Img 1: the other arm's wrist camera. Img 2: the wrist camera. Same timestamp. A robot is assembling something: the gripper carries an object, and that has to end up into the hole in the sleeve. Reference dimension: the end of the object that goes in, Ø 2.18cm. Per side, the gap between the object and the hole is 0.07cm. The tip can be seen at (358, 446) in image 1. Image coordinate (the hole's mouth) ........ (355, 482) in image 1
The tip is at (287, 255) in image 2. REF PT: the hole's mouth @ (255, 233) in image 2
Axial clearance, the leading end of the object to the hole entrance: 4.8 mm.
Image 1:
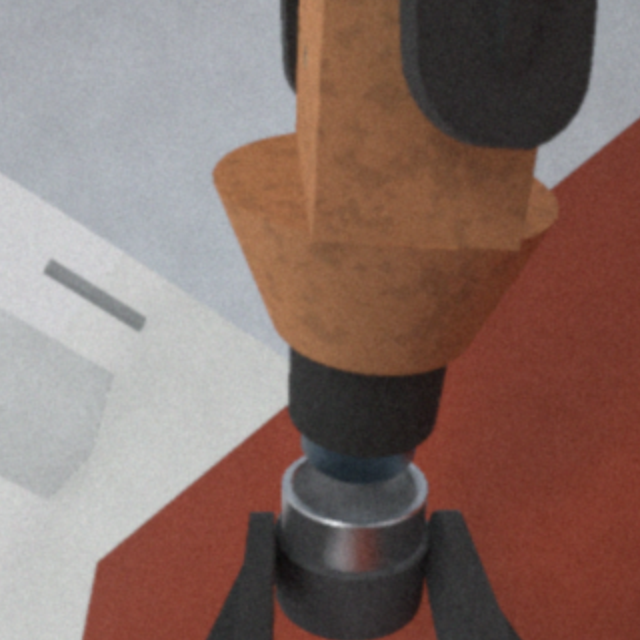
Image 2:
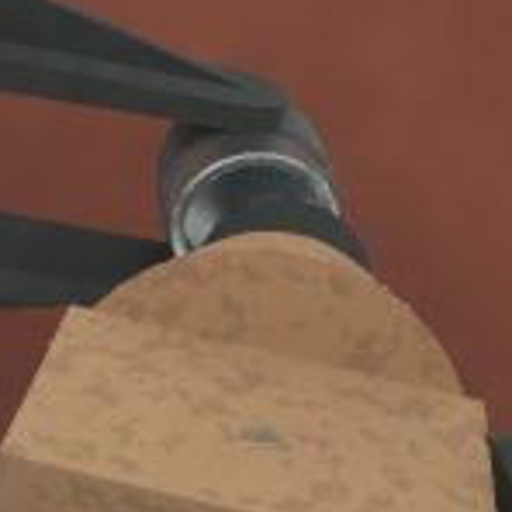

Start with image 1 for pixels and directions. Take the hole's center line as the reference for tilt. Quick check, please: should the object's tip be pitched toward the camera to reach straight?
Yes

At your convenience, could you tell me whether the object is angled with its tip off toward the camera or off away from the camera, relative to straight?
Away

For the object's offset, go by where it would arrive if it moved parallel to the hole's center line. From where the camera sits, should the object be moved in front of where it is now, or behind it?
in front

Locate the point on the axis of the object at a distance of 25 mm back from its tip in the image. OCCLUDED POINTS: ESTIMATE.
(370, 333)

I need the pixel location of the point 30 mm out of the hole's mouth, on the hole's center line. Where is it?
(363, 329)

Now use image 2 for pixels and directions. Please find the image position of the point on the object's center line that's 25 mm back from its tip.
(274, 330)

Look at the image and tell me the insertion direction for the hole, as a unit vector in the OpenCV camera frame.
[0.00, -0.47, 0.88]

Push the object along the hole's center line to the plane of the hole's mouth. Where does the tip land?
(283, 242)

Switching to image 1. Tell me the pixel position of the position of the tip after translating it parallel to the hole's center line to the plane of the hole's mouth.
(356, 468)

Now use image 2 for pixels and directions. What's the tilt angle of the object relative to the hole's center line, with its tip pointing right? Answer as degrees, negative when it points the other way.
11

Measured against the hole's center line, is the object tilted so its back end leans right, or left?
Left
